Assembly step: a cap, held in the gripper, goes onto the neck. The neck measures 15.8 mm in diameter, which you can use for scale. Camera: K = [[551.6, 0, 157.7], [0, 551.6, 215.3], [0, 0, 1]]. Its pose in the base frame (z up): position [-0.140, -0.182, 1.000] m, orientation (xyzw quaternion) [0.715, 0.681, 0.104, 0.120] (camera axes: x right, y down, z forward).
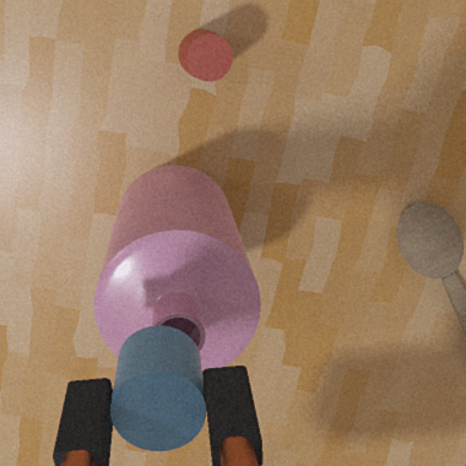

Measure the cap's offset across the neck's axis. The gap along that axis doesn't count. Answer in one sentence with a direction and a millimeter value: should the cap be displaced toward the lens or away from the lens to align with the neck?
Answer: It should be displaced 0.7 mm away from the lens.
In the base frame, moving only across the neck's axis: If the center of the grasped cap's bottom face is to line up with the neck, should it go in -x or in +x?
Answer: +x
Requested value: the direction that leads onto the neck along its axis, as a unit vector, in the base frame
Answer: [0.00, 0.00, -1.00]
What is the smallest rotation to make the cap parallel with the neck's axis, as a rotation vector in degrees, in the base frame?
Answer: [0, 0, 0]
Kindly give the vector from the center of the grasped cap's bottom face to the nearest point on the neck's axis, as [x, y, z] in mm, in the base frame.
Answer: [1.0, 5.3, 0.0]
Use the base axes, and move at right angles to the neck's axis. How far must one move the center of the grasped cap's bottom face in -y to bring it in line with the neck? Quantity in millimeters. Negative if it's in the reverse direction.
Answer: -5.3
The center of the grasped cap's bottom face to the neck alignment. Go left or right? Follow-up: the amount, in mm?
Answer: right, 5.3 mm
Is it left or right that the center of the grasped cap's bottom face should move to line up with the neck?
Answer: right
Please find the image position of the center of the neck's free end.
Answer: [178, 337]
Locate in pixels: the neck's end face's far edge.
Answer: [178, 361]
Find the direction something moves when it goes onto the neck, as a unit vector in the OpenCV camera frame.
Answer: [0.01, -0.31, 0.95]
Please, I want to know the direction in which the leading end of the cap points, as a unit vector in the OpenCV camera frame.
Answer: [0.01, -0.31, 0.95]
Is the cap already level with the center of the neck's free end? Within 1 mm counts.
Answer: no
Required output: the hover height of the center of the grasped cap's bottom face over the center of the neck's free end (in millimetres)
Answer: 13.7 mm
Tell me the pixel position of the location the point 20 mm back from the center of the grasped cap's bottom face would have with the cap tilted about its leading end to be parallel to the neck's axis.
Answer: [158, 410]
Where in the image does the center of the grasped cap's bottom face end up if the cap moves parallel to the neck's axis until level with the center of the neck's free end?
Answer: [159, 335]
